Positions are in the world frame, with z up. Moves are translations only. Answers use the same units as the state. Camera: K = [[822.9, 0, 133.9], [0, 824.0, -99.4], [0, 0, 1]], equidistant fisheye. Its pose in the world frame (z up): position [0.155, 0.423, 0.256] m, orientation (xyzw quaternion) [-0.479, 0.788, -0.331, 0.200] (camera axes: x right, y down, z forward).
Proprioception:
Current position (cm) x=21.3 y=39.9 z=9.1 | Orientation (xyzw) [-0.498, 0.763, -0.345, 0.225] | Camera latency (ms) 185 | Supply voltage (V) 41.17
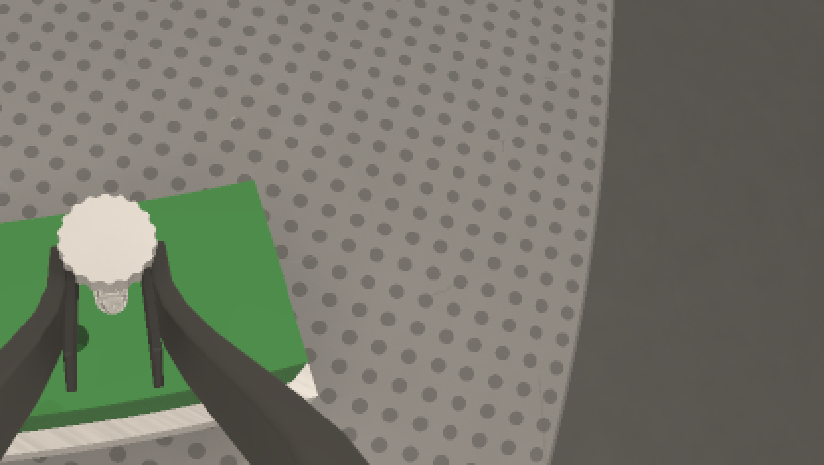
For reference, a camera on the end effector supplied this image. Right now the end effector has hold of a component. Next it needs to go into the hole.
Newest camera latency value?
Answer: 185 ms

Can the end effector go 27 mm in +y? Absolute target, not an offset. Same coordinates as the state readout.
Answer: x=21.3 y=42.6 z=9.1

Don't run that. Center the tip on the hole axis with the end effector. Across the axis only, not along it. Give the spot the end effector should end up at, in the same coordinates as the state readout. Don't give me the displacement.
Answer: x=21.6 y=41.0 z=9.1
